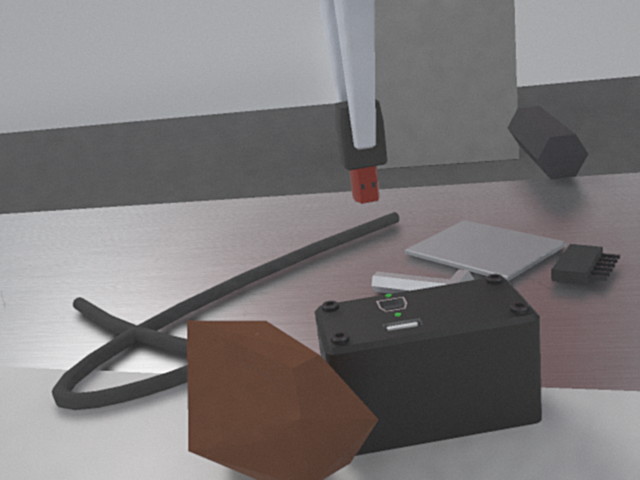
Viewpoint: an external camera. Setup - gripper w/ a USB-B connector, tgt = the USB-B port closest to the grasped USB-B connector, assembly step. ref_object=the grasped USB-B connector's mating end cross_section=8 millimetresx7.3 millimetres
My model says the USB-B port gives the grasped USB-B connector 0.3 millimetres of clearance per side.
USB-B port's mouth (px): (392, 304)
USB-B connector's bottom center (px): (367, 199)
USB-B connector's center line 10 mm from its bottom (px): (364, 169)
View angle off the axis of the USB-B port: 64°
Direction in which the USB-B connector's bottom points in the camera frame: [0.12, 0.93, 0.36]
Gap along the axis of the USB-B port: 37.6 mm
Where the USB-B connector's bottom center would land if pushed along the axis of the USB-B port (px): (378, 304)
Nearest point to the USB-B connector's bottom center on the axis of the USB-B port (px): (382, 198)
